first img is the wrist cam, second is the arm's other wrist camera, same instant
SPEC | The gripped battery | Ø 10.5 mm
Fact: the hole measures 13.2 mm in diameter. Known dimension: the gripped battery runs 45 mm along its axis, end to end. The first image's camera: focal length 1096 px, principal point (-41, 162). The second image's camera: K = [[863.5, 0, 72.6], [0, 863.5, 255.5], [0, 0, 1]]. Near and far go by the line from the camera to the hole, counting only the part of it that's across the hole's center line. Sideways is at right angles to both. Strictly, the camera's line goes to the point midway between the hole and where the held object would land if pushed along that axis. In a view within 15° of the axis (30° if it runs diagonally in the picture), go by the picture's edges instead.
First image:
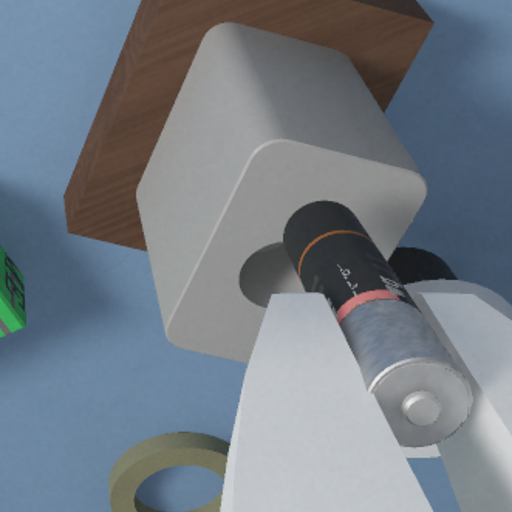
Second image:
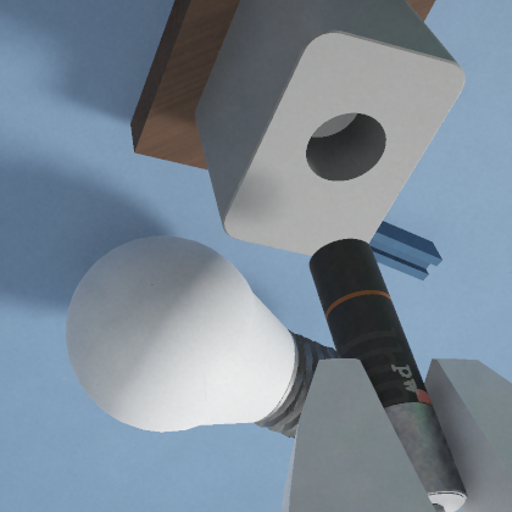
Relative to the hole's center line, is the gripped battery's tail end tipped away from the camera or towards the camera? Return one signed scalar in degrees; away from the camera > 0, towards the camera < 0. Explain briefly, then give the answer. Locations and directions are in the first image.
If it were straight, the gripped battery would be seen about 40° from end-on
It's seen about 26° from end-on
Its tail end leans 40 - 26 = 14° towards the camera, so its leading end points away from the camera
=> -14

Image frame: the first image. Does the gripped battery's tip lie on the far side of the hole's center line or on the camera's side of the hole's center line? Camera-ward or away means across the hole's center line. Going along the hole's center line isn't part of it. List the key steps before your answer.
The first image: leading end at (321, 234), hole at (281, 275)
The second image: leading end at (339, 256), hole at (345, 148)
Let g be the gap along the axis, d the offset away from the first image's camera, and s the offset to the right in the first image
s ≈ 7.3 mm
In the first image it looks -3.7 mm out along the axis: 0.65 g + 0.76 d - 0.02 s = -3.7
In the second image it looks 15.9 mm out along the axis: 0.58 g - 0.81 d - 0.09 s = 15.9
Solving: g = 10.0 mm, d = -13.3 mm
=> Camera's side

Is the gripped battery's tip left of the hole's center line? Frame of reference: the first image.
No
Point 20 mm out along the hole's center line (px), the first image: (315, 365)
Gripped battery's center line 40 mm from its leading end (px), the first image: (407, 384)
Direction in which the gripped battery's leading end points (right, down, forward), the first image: [0.08, -0.33, 0.94]
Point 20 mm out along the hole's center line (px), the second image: (381, 218)
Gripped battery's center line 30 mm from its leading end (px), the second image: (396, 416)
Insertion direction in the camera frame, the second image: [-0.02, -0.62, 0.79]
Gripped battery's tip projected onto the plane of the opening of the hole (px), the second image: (325, 221)
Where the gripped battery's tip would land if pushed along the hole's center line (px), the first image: (303, 194)

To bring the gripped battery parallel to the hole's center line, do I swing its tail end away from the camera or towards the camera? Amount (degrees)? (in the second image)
Towards, 13°

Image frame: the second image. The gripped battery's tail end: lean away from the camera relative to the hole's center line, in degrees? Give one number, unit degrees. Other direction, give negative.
+13

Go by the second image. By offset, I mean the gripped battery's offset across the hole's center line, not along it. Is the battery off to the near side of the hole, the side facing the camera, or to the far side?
far

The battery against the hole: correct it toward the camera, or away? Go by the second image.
toward the camera

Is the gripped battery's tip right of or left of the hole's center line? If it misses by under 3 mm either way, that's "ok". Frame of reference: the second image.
Left
